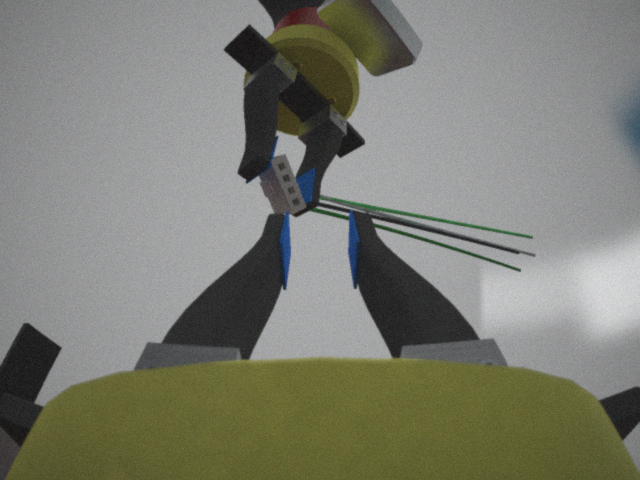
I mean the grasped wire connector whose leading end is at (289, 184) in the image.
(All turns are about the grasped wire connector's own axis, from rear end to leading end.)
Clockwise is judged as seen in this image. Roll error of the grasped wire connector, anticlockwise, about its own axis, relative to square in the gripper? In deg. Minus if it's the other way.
-32

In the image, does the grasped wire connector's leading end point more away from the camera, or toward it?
Toward
